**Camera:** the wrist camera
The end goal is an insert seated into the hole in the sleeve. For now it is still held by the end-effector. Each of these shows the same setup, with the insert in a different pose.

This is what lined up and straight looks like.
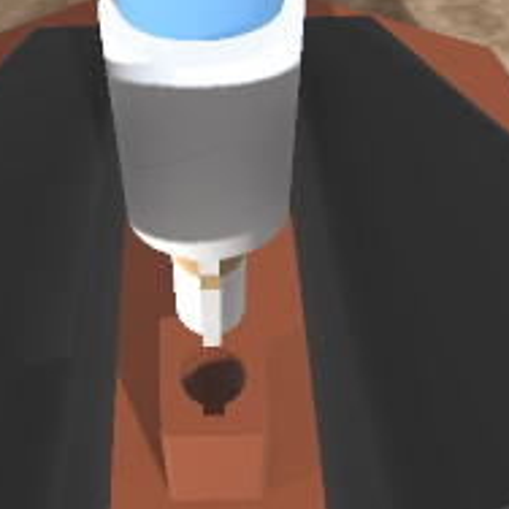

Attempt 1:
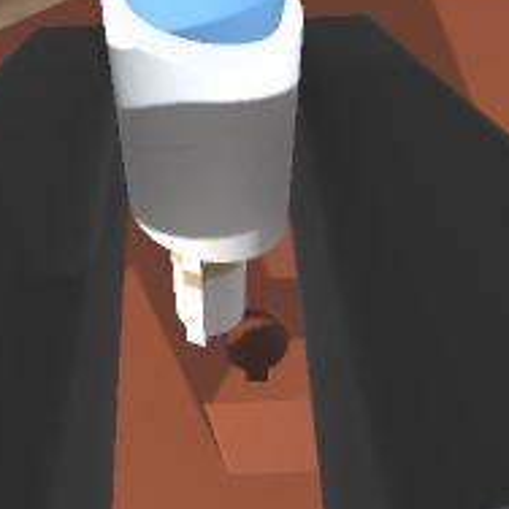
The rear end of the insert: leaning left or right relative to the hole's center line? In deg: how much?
5.7° right
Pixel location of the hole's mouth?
(254, 339)
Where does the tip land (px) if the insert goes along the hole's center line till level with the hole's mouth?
(224, 352)

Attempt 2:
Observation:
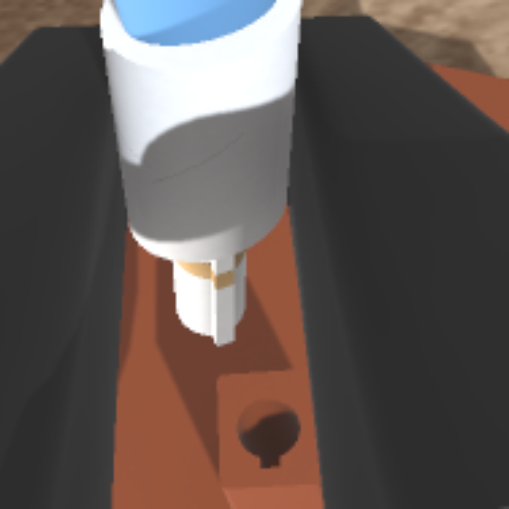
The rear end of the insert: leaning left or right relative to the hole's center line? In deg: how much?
7.3° right
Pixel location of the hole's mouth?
(268, 427)
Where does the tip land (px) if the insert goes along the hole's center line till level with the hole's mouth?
(250, 415)
